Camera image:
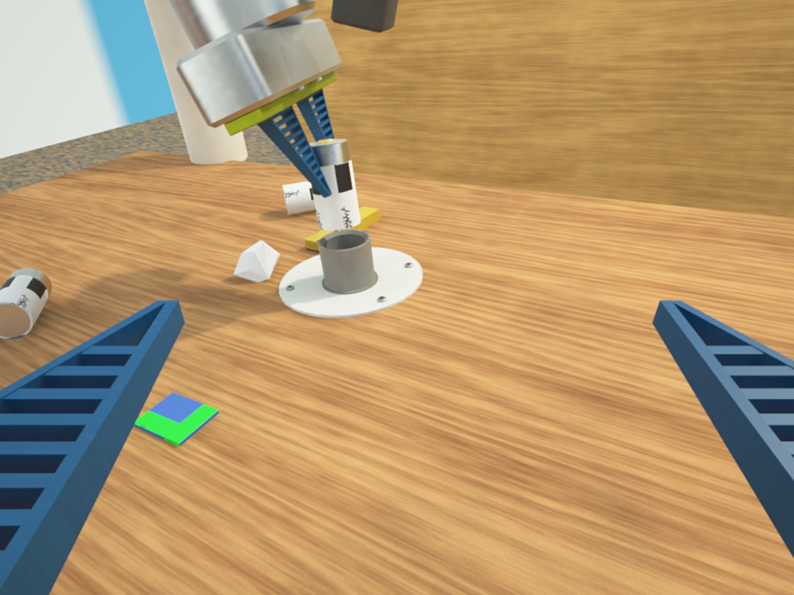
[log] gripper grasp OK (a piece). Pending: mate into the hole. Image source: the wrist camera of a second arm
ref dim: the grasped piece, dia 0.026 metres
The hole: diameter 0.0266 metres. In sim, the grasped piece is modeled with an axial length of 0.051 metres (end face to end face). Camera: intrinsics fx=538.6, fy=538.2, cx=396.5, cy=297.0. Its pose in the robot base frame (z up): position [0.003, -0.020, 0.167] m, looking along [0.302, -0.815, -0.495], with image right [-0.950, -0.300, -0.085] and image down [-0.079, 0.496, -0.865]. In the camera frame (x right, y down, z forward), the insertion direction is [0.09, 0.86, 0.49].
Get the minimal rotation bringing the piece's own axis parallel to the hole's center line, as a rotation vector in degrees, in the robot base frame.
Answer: [-6, -4, 0]
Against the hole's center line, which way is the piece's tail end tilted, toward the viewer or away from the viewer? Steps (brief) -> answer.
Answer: If it were straight, the piece would be seen about 69° from end-on
It's seen about 76° from end-on
Its tail end leans 76 - 69 = 7° away from the viewer, so its tip points toward the viewer
Answer: Away
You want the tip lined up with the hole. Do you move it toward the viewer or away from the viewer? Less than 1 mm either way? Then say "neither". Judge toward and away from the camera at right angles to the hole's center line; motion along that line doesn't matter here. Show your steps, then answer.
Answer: Tip at [339, 224], hole at [344, 239]
Gap along the axis ≈ 11.6 mm
Pushed straight in, it lands at [342, 242]
Its miss has a component of 2.2 px toward the viewer
Scale that way ≈ 0.62 px/mm
Offset = 2.2 / 0.62 = 3.5 mm
Answer: Away
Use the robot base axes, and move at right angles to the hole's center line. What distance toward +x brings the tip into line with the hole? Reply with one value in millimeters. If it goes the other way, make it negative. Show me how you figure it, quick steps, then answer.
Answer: Move to the right ≈ 1.3 mm, along [-0.90, -0.44, 0.00]
Move away from the viewer ≈ 3.6 mm, along [0.44, -0.90, 0.00]
x: 1.3 × -0.9 + 3.6 × 0.44 = 0.4 mm
Answer: 0.4
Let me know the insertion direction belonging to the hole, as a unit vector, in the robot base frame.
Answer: [0.00, 0.00, -1.00]
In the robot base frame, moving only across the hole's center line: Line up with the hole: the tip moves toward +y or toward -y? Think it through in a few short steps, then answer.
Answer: Move to the right ≈ 1.3 mm, along [-0.90, -0.44, 0.00]
Move away from the viewer ≈ 3.6 mm, along [0.44, -0.90, 0.00]
y: 1.3 × -0.44 + 3.6 × -0.9 = -3.8 mm
Answer: -y
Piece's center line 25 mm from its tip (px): [333, 184]
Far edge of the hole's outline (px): [343, 231]
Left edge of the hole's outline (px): [323, 242]
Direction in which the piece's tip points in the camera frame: [0.12, 0.92, 0.38]
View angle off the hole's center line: 67°
